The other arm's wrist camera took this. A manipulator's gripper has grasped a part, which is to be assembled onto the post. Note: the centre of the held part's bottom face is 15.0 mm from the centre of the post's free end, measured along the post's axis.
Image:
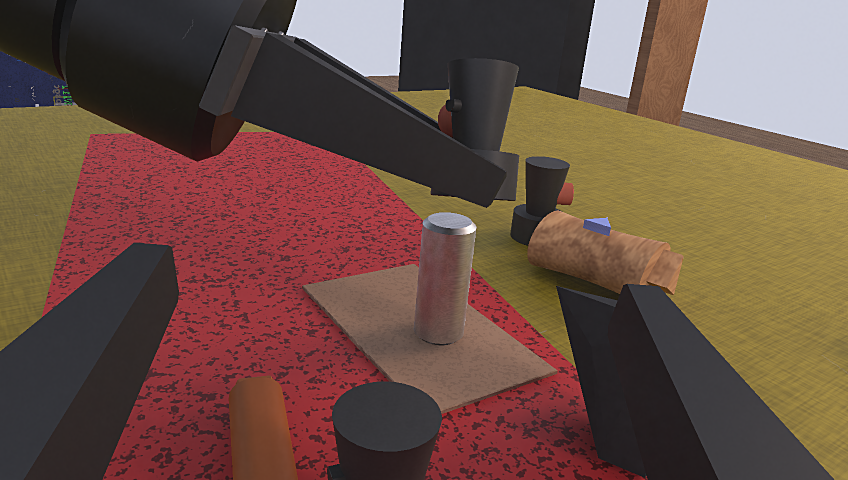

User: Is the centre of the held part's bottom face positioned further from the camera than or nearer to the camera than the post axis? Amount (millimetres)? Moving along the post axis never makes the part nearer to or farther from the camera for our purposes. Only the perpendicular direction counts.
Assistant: Nearer, 14.1 mm
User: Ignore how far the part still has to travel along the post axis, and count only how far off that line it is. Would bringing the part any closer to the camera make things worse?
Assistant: Yes
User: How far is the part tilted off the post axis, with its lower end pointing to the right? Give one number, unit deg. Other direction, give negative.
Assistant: 2
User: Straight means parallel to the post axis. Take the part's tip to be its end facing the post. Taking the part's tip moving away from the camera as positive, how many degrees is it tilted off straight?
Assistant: -19°
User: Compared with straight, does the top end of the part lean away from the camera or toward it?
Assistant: away
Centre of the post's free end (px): (450, 220)
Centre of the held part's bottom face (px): (472, 198)
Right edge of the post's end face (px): (471, 222)
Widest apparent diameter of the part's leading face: 85 px
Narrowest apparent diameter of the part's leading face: 1 px
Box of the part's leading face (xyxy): [430, 195, 515, 201]
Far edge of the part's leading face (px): (472, 198)
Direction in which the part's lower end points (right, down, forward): [-0.07, 1.00, 0.06]
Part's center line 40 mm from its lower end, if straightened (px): (485, 89)
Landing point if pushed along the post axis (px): (468, 235)
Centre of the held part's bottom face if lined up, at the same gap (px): (453, 184)
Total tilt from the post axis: 19 deg
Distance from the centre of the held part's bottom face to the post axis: 16.1 mm
